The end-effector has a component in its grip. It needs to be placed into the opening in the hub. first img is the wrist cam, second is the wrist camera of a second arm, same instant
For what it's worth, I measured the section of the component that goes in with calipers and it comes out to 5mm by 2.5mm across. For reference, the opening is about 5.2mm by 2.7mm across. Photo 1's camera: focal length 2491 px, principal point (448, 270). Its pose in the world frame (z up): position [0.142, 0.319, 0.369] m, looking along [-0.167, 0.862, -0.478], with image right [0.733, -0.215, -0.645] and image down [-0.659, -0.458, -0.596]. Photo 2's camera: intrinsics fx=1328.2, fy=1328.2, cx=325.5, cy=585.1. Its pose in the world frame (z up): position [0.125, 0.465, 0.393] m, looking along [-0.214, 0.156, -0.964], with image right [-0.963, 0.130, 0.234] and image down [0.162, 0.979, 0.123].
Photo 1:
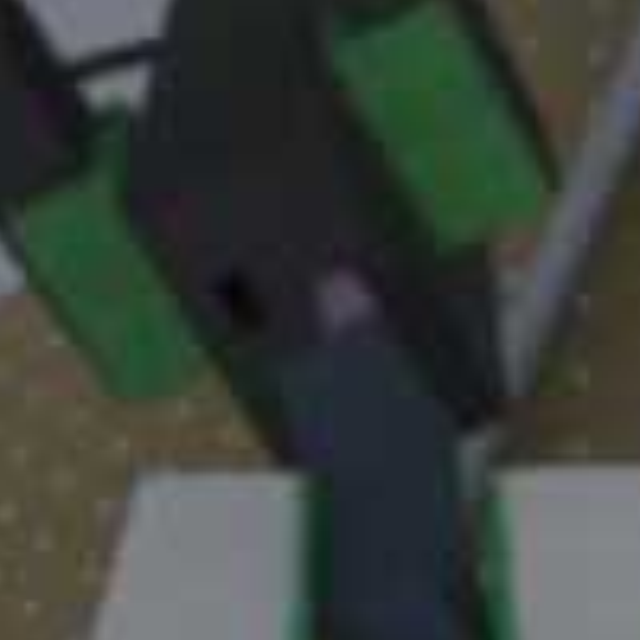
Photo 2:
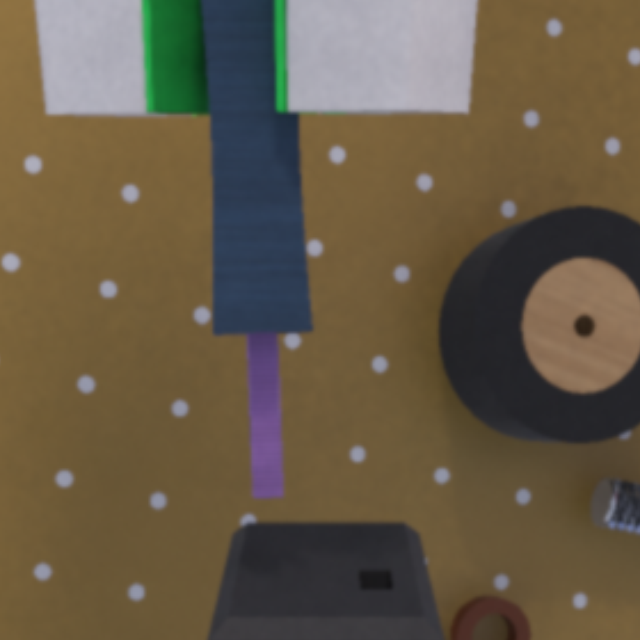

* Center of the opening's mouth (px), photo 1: (241, 301)
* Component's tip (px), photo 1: (351, 300)
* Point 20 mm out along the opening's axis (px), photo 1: (225, 421)
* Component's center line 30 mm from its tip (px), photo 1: (393, 546)
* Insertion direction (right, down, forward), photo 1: [-0.03, -0.39, 0.92]
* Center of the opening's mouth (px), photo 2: (375, 579)
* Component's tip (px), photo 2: (267, 494)
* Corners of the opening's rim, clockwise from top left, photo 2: (358, 569), (390, 569), (393, 589), (360, 589)
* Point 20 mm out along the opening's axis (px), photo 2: (378, 334)
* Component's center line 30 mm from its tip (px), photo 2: (253, 108)
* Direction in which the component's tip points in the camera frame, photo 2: [0.03, 0.98, 0.18]
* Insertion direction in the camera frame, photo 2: [0.00, 0.95, 0.32]
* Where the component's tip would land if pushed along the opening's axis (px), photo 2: (269, 575)
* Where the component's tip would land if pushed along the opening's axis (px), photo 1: (352, 262)
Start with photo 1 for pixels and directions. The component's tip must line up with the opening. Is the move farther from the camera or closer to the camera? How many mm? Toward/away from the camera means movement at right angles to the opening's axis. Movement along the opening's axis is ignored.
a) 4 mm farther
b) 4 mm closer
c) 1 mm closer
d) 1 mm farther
a
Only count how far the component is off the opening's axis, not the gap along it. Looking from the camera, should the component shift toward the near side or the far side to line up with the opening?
Far side
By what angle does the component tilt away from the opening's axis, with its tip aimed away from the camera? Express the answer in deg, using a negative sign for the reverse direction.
-6
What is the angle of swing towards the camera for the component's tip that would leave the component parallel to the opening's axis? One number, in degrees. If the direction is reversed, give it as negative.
-6
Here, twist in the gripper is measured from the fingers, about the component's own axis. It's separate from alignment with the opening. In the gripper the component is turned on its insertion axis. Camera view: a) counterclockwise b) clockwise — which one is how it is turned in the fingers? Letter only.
a
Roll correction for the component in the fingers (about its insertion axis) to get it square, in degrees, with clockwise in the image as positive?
30°
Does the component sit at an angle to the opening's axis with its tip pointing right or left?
Left
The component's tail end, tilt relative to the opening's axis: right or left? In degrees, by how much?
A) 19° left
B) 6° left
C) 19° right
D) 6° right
D
